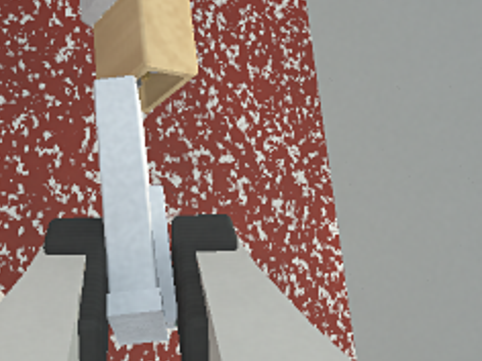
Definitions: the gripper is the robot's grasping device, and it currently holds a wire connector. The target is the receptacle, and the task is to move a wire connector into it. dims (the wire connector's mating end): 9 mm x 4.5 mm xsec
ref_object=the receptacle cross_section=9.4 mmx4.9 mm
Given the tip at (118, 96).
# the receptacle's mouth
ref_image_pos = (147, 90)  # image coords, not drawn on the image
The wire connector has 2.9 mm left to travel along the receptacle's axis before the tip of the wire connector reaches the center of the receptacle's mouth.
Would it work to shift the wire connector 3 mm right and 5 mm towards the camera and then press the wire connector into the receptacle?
Not yet. That move goes the wrong way. Tilt the wire connector's tail end 4° away from the camera, pivoting on its tip. Turn it 34° clockwise, as seen from its tail end. Move the wire connector 3 mm right and 5 mm away from the camera. Then guide it straight in.
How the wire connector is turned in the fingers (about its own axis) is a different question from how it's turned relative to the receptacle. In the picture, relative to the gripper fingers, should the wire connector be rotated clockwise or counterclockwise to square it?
It should be rotated clockwise.
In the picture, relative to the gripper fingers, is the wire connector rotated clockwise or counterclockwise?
It's rotated counterclockwise.
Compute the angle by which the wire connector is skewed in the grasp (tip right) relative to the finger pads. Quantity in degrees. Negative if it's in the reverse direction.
-4
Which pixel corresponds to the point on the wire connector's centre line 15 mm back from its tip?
(130, 226)
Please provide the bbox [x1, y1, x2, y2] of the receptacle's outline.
[110, 70, 186, 109]
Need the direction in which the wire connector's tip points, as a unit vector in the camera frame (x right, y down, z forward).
[-0.07, -0.82, 0.56]
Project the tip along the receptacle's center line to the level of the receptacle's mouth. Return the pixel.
(116, 73)
